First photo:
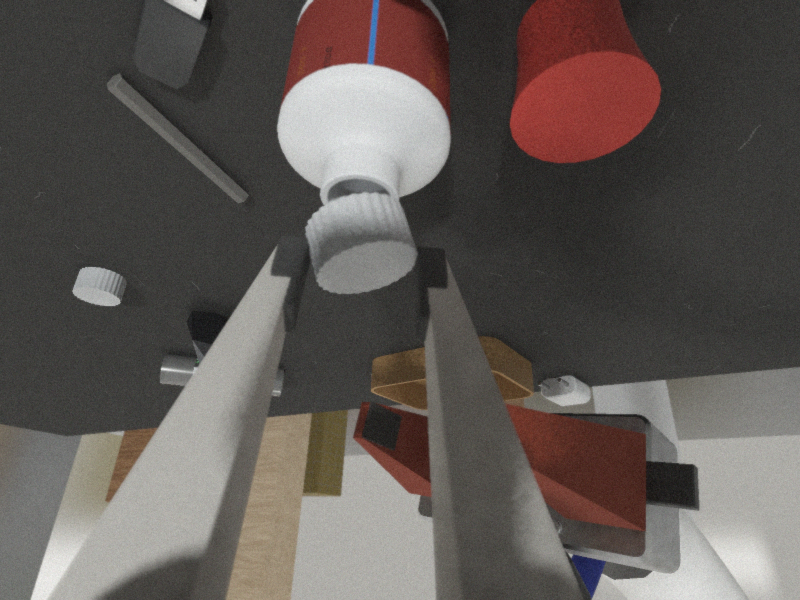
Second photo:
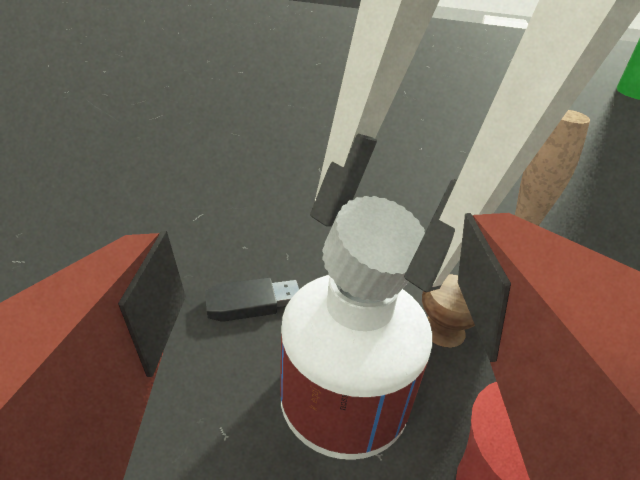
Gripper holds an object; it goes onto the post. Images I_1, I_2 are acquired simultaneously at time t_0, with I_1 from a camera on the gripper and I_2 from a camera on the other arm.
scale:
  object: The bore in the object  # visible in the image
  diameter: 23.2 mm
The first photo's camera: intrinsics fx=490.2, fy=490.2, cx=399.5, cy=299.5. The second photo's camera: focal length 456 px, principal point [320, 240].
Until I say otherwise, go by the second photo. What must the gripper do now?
Tilt the object's rear end 14° left and 11° farther from the camera, pivoting on its leading end. Shift the object 0.6 mm right. Then push it straight on.
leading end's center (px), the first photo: [355, 224]
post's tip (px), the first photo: [359, 200]
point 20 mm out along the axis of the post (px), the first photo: [354, 262]
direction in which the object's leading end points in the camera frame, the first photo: [-0.27, -0.89, 0.38]
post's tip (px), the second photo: [364, 282]
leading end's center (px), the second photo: [365, 261]
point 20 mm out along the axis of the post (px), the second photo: [373, 230]
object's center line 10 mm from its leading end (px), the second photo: [377, 241]
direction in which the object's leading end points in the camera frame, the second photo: [-0.26, 0.59, 0.76]
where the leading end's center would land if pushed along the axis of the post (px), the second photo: [362, 281]
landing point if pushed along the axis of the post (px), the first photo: [357, 199]
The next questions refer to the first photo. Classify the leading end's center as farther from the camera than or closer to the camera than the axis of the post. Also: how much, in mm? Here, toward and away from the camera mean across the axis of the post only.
farther, 0.1 mm
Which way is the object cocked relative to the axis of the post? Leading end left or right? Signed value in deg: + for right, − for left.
-18
